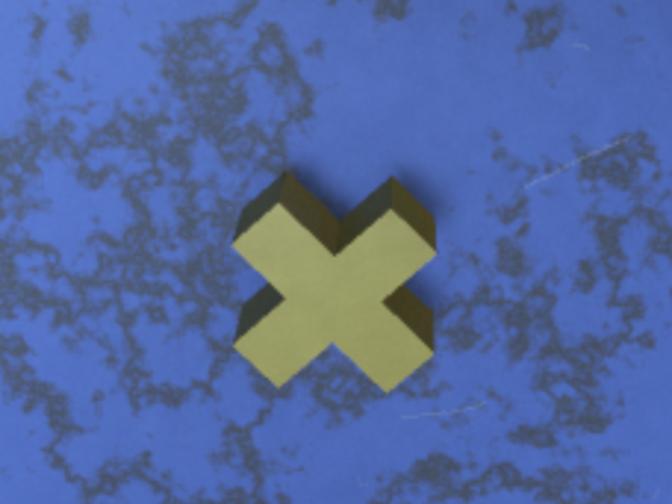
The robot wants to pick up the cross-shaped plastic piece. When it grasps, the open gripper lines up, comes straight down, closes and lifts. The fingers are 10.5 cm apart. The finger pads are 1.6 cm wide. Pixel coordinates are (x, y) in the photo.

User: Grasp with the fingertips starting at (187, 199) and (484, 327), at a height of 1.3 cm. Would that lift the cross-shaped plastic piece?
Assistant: Yes.
